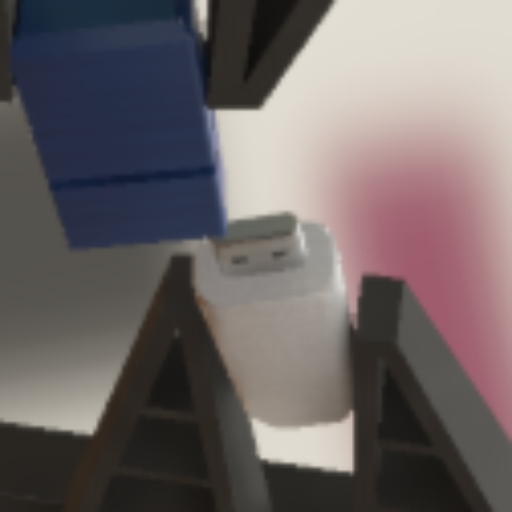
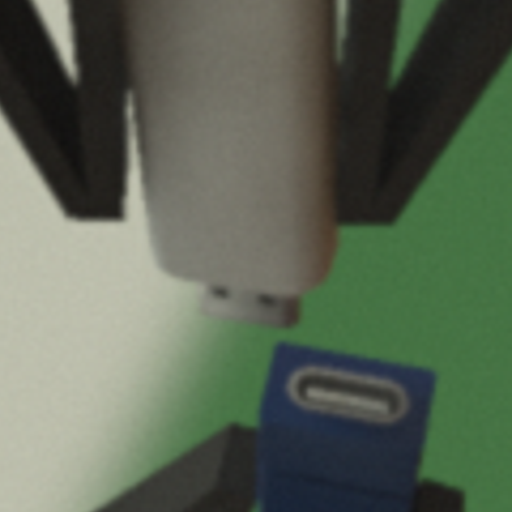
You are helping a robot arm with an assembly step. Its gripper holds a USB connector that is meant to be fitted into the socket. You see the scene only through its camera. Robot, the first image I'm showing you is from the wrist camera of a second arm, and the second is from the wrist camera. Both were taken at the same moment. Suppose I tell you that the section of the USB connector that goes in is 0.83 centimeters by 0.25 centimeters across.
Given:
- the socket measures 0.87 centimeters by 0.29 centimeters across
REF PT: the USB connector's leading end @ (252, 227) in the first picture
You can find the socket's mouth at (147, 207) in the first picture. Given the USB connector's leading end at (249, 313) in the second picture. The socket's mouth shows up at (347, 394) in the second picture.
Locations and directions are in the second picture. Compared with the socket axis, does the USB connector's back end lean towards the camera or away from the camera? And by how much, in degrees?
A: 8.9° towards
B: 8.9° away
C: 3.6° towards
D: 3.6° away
B

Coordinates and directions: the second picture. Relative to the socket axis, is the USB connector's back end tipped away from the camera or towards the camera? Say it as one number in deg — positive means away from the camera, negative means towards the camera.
8.9

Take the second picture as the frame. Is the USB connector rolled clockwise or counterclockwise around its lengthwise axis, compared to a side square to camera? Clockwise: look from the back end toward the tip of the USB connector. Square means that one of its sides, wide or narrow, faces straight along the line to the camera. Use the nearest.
Clockwise

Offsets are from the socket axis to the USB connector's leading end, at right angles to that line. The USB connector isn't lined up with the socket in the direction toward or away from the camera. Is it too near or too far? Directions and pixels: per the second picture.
Too far

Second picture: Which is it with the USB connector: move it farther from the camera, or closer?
Move it closer to the camera, 3.2 mm.

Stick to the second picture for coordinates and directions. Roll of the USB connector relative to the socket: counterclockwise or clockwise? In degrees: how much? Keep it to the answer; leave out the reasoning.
1.6° clockwise

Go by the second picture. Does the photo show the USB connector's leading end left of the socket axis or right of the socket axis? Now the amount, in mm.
8.1 mm left

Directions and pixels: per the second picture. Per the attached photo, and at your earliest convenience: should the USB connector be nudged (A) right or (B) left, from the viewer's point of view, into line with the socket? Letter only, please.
A

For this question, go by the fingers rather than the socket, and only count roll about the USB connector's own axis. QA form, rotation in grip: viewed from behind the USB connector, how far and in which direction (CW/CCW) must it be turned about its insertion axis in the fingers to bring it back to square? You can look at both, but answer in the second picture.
14.4° CCW

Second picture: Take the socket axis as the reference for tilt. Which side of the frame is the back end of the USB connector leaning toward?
Left

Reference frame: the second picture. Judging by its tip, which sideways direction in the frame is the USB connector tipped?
Right
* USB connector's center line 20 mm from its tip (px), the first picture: (282, 321)
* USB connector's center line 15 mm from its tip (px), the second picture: (240, 171)
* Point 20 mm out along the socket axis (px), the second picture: (362, 249)
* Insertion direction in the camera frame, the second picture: [0.05, 0.57, 0.82]
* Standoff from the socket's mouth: 6.5 mm
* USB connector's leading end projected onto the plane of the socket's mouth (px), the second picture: (250, 356)
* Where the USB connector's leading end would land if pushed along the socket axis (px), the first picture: (246, 181)

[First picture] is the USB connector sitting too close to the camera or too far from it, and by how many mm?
too far from the camera, 0.7 mm

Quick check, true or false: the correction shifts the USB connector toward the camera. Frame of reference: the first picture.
True
